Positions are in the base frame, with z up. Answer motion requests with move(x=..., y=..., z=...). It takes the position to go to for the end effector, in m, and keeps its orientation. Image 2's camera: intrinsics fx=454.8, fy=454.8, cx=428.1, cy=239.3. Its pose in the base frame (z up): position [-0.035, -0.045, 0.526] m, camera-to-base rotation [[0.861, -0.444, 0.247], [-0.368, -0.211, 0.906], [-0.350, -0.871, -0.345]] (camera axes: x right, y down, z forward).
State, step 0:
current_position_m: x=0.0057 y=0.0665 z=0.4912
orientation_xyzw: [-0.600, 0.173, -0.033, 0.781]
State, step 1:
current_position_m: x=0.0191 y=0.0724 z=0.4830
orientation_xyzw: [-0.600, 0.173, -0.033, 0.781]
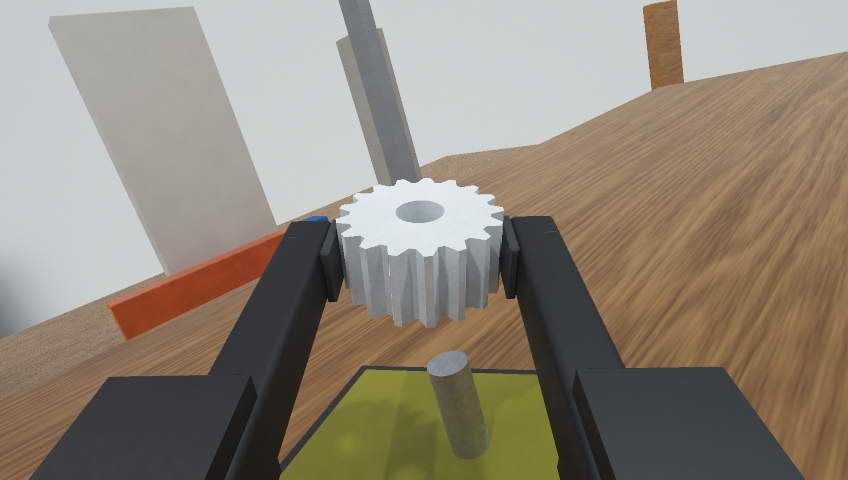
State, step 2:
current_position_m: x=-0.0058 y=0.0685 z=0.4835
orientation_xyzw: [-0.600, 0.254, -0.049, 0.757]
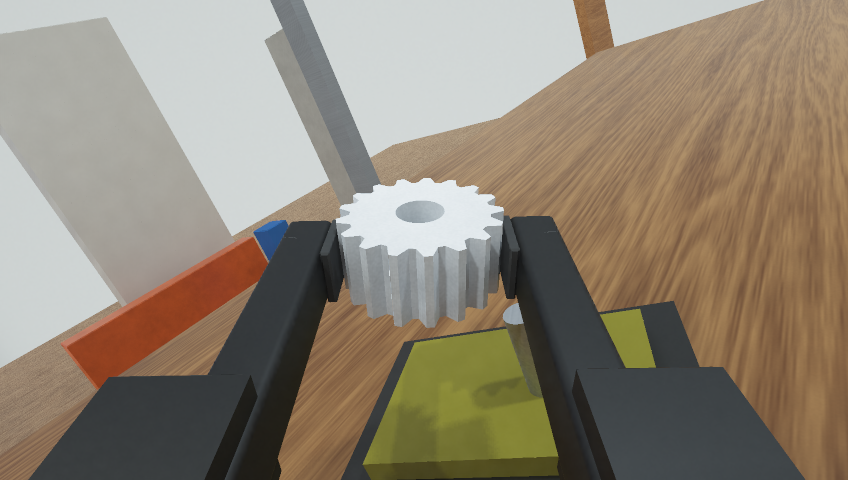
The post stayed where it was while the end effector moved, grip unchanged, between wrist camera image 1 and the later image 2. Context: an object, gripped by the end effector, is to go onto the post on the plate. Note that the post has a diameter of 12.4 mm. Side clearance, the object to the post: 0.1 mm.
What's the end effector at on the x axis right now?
-0.0058
